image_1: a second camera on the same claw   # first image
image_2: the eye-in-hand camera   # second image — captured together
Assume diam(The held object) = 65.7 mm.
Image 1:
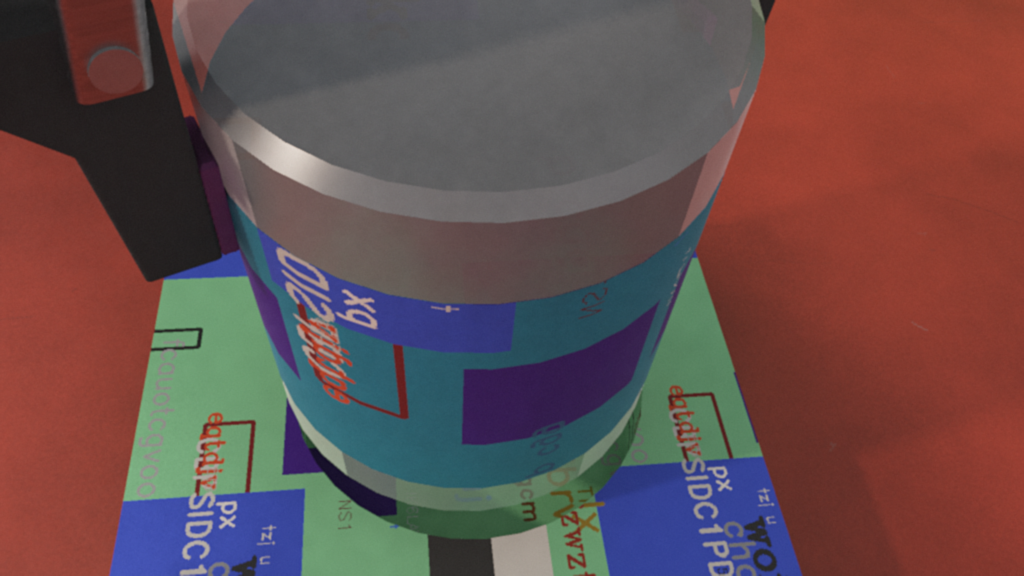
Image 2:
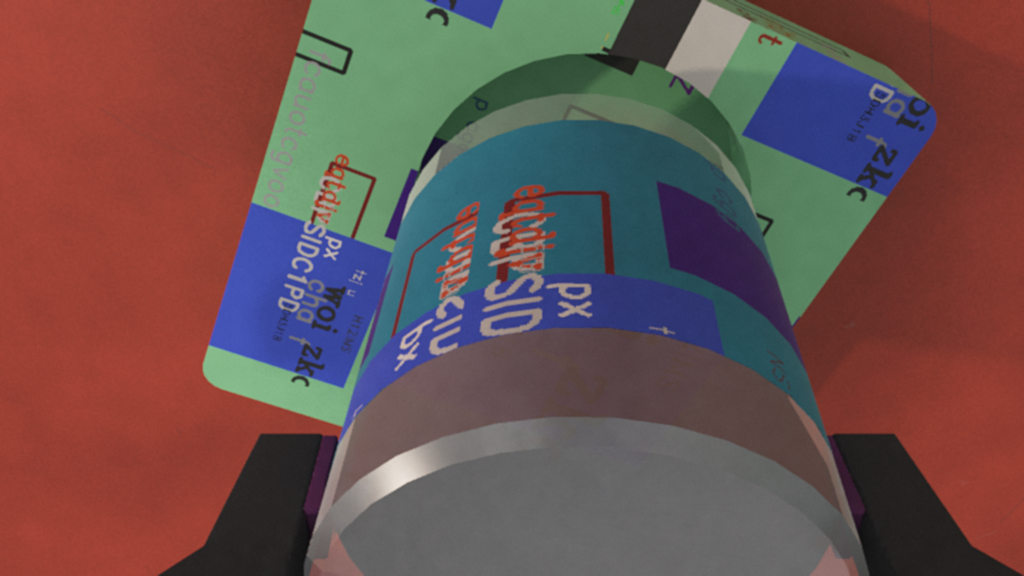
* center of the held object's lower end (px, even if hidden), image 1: (465,341)
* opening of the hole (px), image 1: (470,375)
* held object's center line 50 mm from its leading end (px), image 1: (470,152)
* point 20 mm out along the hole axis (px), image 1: (473,311)
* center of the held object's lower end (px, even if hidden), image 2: (576,252)
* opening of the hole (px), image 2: (581,220)
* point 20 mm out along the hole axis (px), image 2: (588,272)
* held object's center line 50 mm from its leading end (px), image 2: (578,452)
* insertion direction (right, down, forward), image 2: [0.00, -0.53, 0.85]
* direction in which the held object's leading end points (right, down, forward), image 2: [0.05, -0.60, 0.80]
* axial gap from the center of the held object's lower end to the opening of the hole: 12 mm
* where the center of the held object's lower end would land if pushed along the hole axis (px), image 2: (572,221)
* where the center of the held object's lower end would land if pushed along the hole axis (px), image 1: (463,380)
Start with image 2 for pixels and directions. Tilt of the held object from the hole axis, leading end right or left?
right
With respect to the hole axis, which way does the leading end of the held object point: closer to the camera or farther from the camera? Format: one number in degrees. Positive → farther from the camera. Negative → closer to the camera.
-4
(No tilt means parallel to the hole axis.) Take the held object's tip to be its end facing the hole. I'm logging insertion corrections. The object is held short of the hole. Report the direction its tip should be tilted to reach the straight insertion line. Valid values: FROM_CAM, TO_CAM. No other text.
FROM_CAM
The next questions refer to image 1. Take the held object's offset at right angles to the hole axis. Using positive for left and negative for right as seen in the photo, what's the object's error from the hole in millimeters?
+1 mm
